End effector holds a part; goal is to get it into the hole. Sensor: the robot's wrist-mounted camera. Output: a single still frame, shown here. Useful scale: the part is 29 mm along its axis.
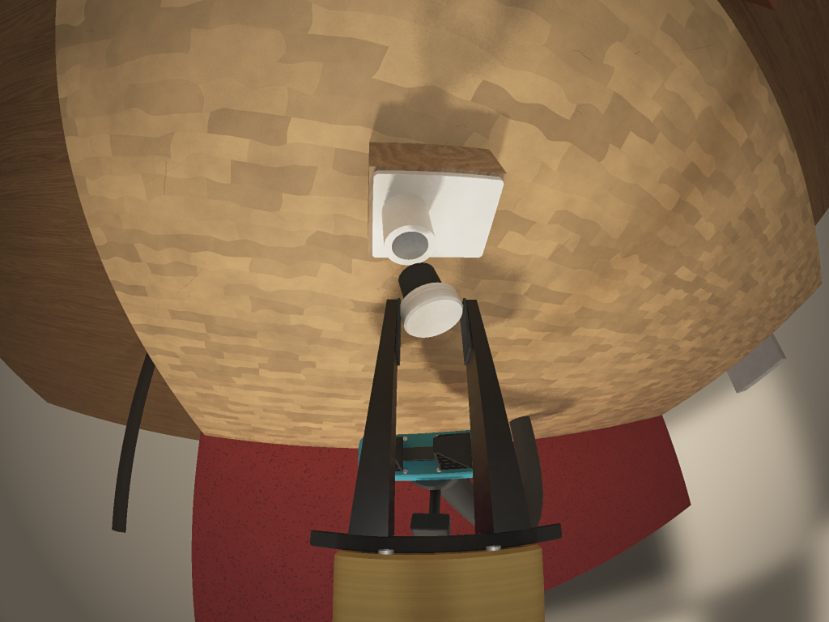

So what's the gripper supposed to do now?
Tilt the part's back end 10° left, pivoting on its leading end. Move the part 1 mm left. Then guide it straight in.
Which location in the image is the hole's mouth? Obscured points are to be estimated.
(410, 246)
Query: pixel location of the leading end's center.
(416, 276)
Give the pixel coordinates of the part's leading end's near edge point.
(414, 263)
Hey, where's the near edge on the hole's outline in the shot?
(407, 231)
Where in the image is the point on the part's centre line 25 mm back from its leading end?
(432, 313)
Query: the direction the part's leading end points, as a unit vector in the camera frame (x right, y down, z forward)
[-0.29, -0.75, 0.59]
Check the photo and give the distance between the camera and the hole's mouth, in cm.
18.9 cm
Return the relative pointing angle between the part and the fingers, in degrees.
17°
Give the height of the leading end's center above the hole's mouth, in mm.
25 mm
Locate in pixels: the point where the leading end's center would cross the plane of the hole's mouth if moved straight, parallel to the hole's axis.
(411, 245)
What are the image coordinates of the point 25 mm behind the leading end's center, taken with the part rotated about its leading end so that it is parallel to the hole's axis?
(423, 314)
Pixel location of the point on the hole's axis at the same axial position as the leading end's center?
(415, 277)
